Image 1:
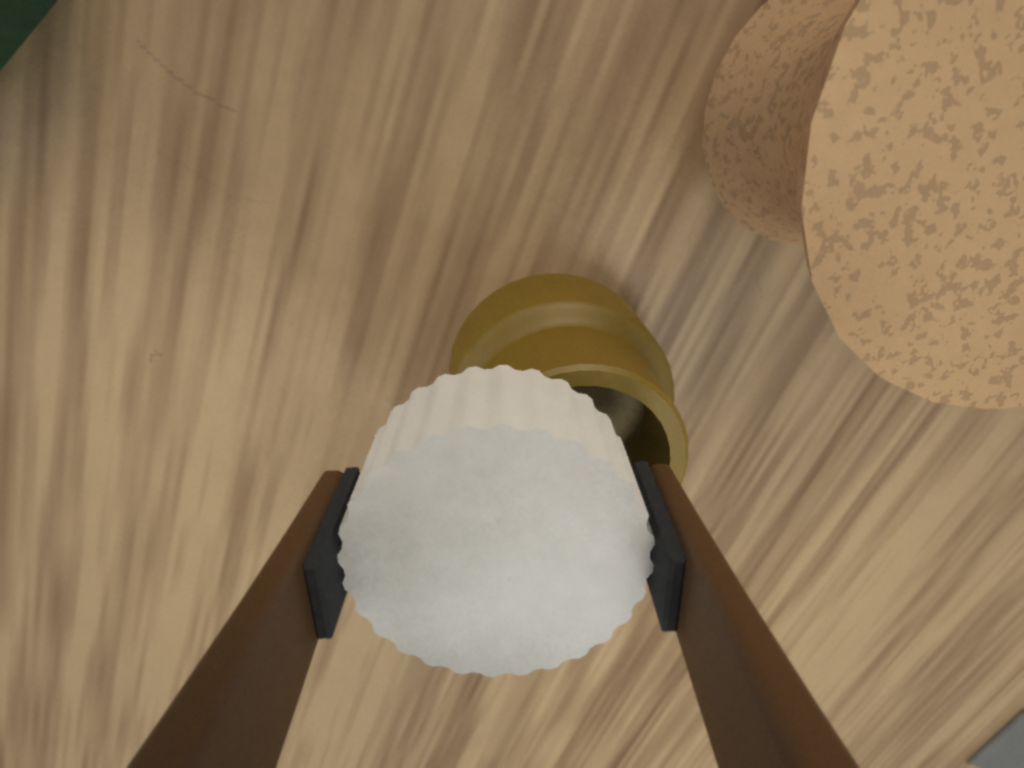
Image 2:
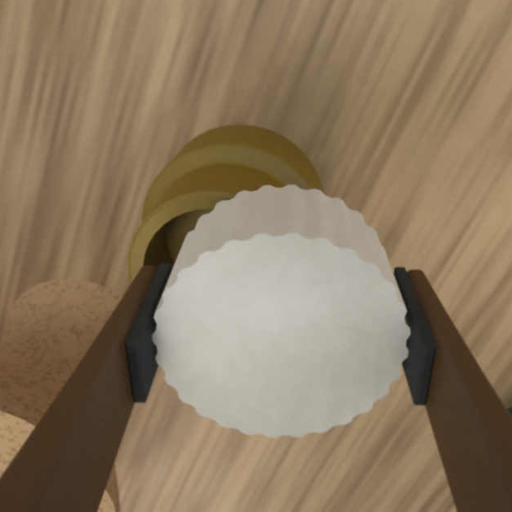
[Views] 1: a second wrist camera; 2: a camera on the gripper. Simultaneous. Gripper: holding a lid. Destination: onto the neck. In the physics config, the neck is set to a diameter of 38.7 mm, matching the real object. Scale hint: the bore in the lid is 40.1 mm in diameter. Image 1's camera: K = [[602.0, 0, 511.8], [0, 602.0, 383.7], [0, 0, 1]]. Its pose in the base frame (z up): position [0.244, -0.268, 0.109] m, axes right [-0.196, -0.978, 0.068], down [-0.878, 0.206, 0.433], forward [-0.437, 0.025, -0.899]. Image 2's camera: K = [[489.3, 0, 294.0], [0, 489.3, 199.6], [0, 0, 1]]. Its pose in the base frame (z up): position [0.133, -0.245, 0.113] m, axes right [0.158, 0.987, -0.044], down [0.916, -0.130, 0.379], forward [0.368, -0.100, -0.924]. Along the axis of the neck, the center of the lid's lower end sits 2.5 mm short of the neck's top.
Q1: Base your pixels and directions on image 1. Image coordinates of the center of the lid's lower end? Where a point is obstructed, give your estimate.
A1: (498, 485)
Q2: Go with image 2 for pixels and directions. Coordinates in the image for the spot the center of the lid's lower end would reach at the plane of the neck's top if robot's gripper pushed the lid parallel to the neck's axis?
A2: (283, 276)
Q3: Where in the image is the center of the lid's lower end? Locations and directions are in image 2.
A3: (282, 282)
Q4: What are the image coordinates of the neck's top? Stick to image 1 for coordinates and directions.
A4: (579, 468)
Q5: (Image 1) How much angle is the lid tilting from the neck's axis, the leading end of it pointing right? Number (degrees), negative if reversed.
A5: 3
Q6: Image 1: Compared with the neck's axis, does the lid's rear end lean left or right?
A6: Left
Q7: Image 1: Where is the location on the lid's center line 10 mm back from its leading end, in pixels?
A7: (497, 522)
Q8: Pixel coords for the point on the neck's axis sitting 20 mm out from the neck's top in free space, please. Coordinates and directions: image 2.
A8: (195, 336)
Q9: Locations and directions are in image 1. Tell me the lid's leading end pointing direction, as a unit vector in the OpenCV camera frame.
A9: [-0.01, -0.41, 0.91]
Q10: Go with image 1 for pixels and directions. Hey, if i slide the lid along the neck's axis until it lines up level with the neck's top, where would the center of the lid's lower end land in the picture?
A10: (497, 477)
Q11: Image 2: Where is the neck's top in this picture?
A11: (217, 276)
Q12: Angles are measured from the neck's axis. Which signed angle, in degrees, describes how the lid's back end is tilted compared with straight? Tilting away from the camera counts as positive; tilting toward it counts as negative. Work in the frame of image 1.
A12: -2°
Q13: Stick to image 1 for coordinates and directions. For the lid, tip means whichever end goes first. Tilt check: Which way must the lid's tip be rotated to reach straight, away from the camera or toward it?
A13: The tip must be rotated 2° toward the camera.
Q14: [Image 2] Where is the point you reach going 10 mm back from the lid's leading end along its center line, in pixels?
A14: (282, 312)
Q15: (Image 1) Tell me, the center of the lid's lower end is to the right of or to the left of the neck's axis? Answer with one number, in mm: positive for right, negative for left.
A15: -14.1
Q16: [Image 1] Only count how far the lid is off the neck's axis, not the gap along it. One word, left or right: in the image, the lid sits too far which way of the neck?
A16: left
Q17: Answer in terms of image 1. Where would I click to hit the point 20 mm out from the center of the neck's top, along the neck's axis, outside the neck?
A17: (603, 547)
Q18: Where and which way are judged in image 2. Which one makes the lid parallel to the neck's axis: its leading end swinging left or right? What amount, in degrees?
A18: 4 degrees right
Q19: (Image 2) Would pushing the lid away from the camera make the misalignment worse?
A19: No
